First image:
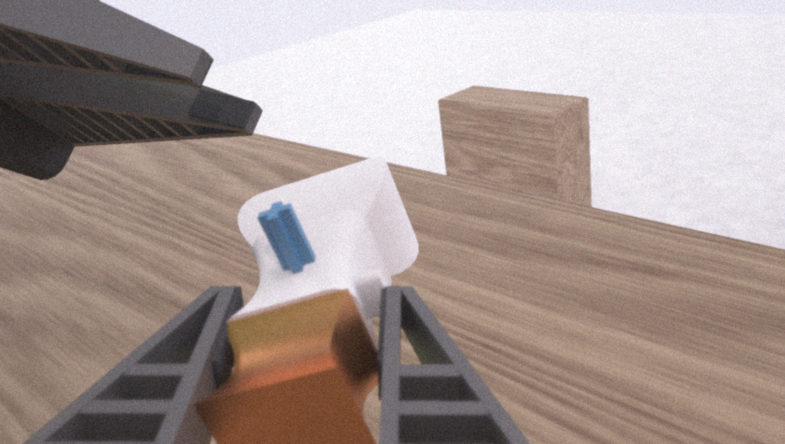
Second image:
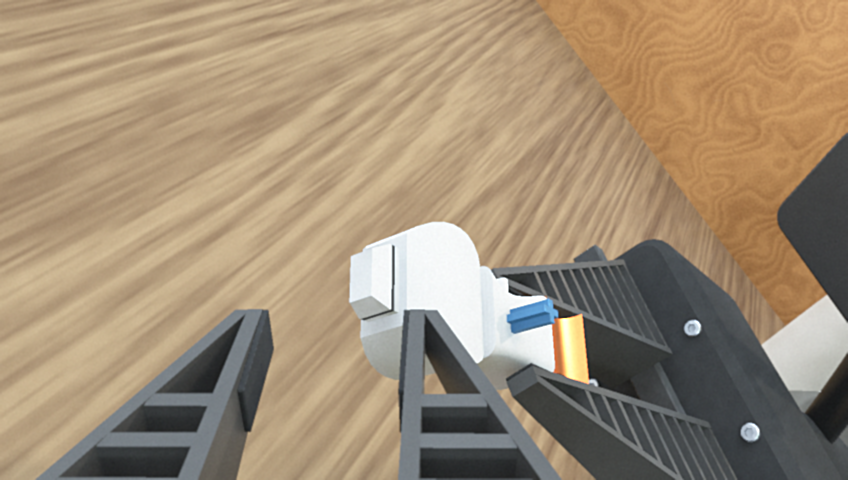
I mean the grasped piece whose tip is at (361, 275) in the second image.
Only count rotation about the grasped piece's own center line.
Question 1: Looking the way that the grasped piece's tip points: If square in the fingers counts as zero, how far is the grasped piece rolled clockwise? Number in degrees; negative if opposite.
-19
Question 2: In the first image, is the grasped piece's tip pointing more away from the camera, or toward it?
Away
